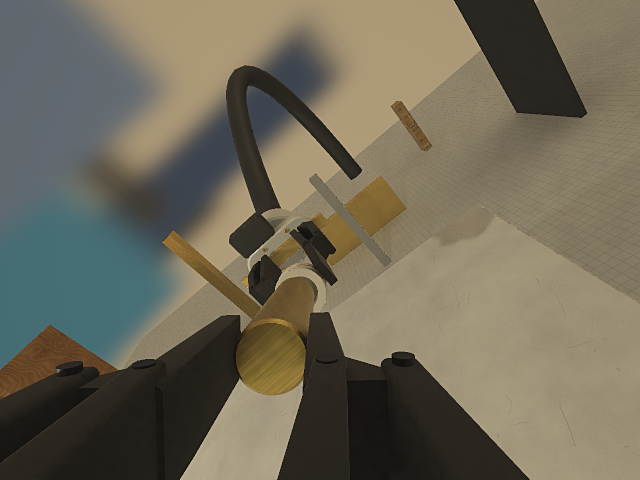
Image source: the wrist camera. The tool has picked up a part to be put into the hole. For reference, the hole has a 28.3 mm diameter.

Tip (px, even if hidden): [295, 296]
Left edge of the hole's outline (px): [282, 294]
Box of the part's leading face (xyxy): [277, 278, 312, 313]
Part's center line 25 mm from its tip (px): [292, 303]
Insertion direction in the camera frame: [0.01, -0.01, 1.00]
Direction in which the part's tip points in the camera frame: [0.01, -0.01, 1.00]

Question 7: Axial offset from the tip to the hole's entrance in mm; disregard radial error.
Can't tell exactly from nearly end-on: roughly 27 to 55 mm. A side view would settle it.
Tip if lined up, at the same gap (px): [297, 302]
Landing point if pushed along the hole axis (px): [298, 288]

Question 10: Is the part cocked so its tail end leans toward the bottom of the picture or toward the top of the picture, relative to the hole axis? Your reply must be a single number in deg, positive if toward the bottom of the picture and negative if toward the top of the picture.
0

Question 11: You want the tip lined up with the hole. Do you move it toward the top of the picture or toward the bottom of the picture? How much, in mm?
4.4 mm down

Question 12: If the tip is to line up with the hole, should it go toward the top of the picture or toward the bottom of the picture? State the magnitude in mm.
4.4 mm down
